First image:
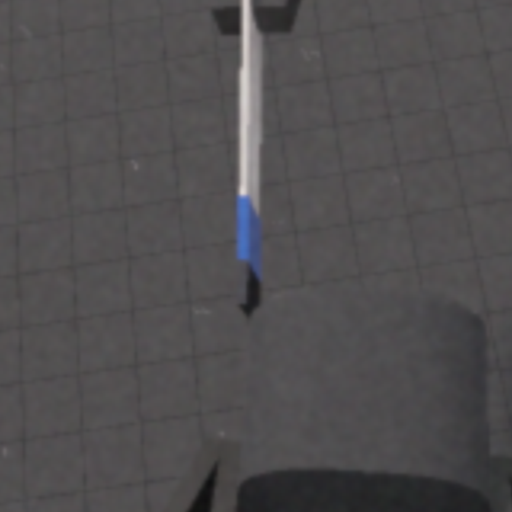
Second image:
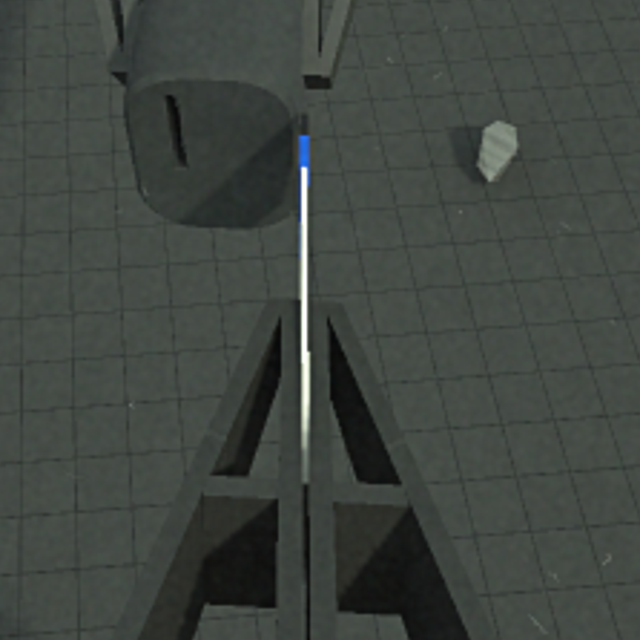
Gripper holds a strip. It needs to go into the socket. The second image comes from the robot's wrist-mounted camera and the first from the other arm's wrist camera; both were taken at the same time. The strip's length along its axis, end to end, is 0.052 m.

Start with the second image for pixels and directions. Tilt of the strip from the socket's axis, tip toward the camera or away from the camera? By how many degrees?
away, 15°
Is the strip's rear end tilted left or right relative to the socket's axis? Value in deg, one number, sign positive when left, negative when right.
-1
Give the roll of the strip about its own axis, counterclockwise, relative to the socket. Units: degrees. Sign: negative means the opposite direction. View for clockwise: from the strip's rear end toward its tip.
-3
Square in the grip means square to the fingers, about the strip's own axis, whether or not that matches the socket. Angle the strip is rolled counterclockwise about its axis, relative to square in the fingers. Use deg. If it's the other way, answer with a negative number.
0
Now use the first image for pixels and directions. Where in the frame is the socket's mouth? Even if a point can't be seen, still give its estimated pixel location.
x=415, y=333
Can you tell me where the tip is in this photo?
x=249, y=313
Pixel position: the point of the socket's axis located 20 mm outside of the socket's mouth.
x=416, y=140
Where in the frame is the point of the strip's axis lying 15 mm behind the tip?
x=250, y=157
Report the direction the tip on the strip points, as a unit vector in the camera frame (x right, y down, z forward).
[-0.02, 0.95, -0.32]
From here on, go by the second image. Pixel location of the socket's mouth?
x=175, y=134
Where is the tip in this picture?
x=303, y=159
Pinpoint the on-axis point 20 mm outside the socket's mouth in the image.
x=156, y=277
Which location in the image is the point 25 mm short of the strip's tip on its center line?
x=303, y=310
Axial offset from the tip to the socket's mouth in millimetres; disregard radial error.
1.8 mm
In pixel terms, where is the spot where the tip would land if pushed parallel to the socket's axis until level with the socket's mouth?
x=303, y=147
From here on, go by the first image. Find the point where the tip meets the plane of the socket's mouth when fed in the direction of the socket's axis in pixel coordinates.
x=247, y=332
